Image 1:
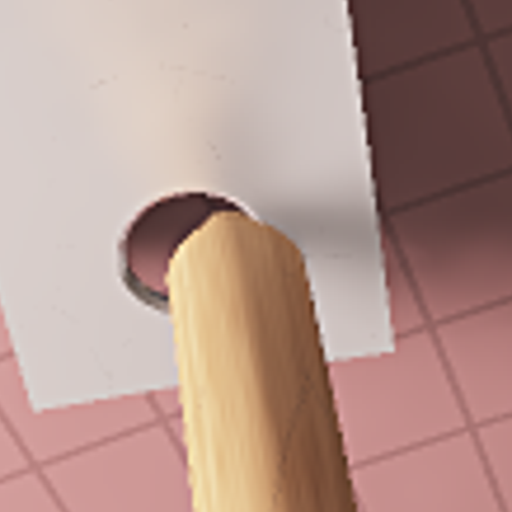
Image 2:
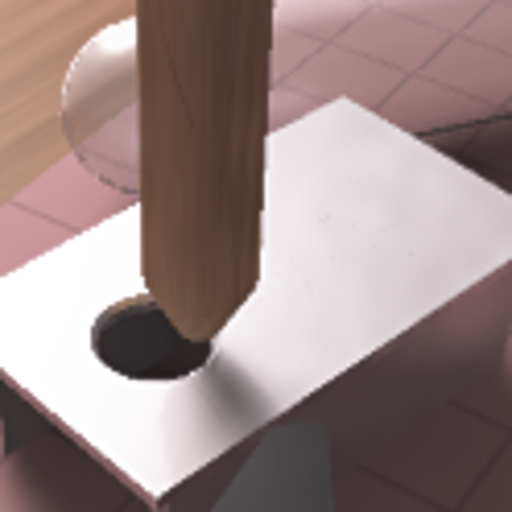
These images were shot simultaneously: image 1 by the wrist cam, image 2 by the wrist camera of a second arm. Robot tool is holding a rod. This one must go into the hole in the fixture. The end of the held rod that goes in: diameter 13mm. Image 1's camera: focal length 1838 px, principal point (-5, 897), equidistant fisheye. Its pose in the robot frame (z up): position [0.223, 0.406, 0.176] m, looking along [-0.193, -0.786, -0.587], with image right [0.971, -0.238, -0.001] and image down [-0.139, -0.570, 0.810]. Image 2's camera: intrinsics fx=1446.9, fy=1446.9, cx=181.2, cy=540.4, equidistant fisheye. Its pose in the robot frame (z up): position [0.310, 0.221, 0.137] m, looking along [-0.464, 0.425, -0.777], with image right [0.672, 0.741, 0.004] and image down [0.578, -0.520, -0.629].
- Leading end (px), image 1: (229, 232)
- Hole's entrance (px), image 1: (193, 254)
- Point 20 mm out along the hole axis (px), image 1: (211, 377)
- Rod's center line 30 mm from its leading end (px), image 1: (261, 426)
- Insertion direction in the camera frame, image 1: [0.00, -0.81, 0.59]
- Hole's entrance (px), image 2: (154, 336)
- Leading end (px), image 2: (199, 325)
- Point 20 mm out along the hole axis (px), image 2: (152, 198)
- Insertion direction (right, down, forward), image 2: [0.00, 0.63, 0.78]
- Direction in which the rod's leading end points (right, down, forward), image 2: [0.00, 0.63, 0.78]
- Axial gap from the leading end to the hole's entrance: 2 mm
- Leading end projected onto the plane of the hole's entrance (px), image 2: (199, 339)
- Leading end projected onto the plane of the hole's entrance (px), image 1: (227, 220)
